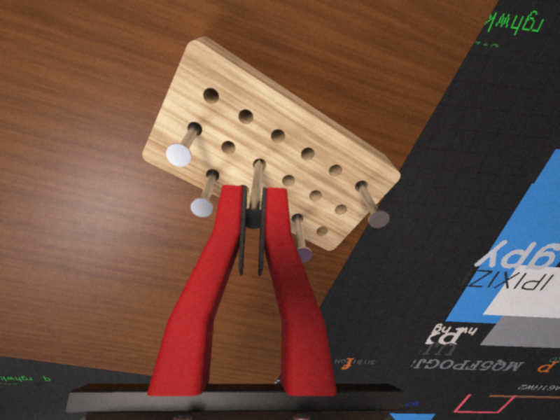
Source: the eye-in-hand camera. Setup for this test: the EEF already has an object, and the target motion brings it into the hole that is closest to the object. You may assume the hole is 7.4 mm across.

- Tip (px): (259, 160)
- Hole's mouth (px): (259, 164)
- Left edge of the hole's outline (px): (252, 164)
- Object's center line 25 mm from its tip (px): (256, 185)
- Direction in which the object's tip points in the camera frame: [-0.01, -0.59, 0.81]
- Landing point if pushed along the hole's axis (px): (259, 159)
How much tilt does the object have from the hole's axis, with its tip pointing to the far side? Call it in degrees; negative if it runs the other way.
-3
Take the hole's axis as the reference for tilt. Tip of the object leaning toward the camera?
Yes
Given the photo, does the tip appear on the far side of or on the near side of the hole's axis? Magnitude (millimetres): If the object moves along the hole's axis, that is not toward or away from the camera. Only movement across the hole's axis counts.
3 mm to the near side
